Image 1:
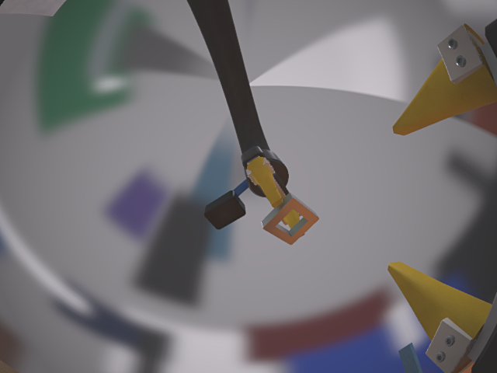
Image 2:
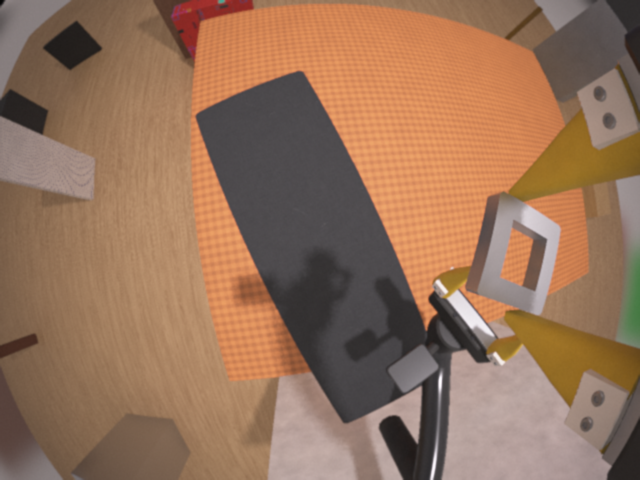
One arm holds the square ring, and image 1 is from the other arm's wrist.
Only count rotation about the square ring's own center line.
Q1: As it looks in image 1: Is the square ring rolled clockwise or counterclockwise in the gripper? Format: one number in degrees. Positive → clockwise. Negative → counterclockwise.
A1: -16.5

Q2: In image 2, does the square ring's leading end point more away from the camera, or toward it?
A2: Away

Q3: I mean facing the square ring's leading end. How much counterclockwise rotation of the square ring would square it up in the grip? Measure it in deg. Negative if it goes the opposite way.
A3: -16.5

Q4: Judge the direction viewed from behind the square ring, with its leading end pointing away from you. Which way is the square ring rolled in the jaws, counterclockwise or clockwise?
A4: Clockwise

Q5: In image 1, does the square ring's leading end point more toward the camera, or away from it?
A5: Toward

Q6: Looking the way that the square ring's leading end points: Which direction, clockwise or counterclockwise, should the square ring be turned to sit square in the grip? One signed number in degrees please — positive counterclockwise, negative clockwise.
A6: 16.5
